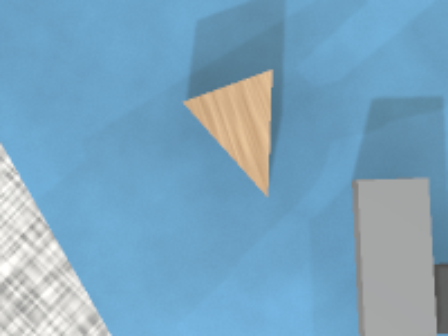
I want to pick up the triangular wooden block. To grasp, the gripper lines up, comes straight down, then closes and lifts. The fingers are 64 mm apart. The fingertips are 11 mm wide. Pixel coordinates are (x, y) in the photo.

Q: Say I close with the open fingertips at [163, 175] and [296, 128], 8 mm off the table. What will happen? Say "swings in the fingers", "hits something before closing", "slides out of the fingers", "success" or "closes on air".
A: success
